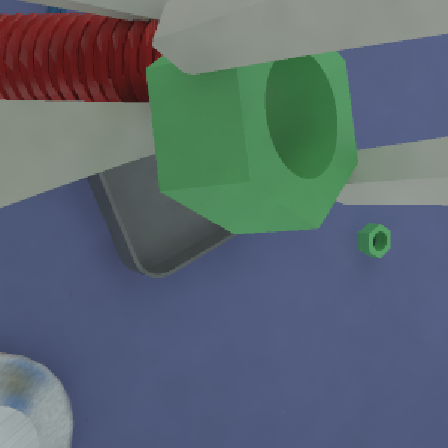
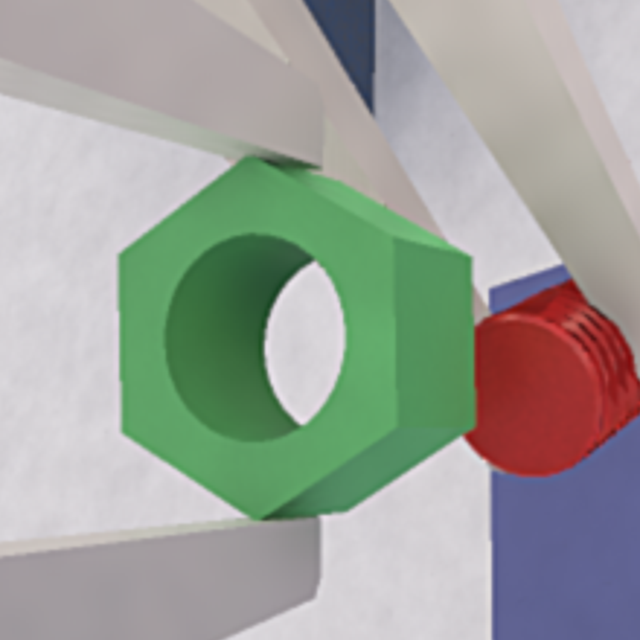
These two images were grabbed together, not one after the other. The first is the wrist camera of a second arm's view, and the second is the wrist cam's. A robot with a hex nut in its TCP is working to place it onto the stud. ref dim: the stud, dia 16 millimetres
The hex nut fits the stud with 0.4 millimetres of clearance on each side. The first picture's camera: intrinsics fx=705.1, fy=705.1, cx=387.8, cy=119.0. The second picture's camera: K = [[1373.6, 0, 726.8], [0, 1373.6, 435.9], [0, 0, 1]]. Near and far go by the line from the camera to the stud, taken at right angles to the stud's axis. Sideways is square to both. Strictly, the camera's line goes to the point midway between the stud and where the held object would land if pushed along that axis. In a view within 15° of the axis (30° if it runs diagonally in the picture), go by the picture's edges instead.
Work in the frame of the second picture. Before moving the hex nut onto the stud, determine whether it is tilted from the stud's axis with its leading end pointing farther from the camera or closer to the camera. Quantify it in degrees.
Farther, 7°

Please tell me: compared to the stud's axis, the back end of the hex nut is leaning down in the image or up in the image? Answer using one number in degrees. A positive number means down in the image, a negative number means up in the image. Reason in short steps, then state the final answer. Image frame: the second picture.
Leading end at [345, 347]
10 mm back along its center line: [279, 340]
If it were straight, that would be at [281, 374]
The difference has a component of 31.0 px up in the image
At about 12.3 px/mm, that's 31.0 / 12.3 = 2.5 mm
Its back end leans asin(2.5 / 10) = 14° that way, so its leading end points down in the image
=> -14

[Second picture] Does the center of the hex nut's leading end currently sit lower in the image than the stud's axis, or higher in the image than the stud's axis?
Higher

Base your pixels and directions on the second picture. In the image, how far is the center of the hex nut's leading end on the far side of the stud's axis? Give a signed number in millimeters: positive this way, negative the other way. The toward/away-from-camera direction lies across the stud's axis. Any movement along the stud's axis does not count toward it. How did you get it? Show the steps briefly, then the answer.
The second picture: leading end at [345, 347], stud at [521, 398]
The first picture: leading end at [220, 126], stud at [232, 63]
Let g be the gap along the axis, d the offset away from the second picture's camera, and s the offset downward in the second picture
s ≈ -11.3 mm
In the second picture it looks 10.6 mm out along the axis: 0.49 g + 0.87 d + 0.08 s = 10.6
In the first picture it looks -1.7 mm out along the axis: 0.91 g - 0.08 d + 0.41 s = -1.7
Solving: g = 4.2 mm, d = 10.9 mm
=> 10.9

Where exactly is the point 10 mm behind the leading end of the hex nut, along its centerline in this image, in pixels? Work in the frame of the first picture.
[281, 117]

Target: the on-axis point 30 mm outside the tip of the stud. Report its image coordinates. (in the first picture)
[423, 65]

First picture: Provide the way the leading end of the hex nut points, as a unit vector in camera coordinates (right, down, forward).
[-0.89, 0.12, 0.43]

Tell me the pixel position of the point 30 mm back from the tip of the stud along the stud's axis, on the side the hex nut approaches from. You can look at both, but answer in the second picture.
[343, 510]

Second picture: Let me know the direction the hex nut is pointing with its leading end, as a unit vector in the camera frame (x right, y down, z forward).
[0.28, -0.01, 0.96]

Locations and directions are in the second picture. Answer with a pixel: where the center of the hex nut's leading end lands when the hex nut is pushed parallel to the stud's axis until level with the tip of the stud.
[369, 336]

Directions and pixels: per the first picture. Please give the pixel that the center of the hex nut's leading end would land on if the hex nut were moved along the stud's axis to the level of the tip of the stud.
[191, 125]

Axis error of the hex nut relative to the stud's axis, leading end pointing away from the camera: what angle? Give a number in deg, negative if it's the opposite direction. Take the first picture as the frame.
14

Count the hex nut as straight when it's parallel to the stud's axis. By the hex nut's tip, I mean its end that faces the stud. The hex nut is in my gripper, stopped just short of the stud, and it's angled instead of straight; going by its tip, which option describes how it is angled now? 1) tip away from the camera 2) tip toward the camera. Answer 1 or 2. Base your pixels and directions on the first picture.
1

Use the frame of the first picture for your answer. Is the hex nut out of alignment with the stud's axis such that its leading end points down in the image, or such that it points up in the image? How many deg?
Down, 9°
